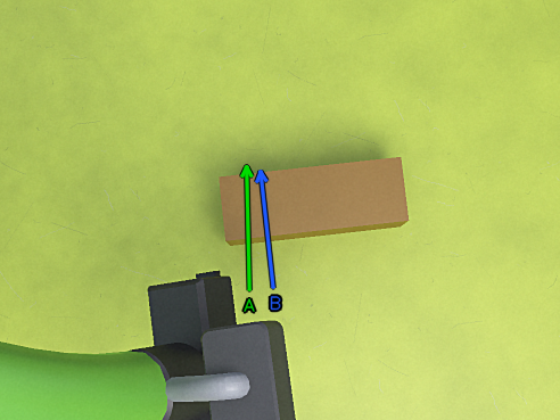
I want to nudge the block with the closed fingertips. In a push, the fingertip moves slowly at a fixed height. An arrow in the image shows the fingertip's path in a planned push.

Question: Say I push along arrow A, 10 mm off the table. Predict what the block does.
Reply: It slides, and turns clockwise by about 45° (seen from above).
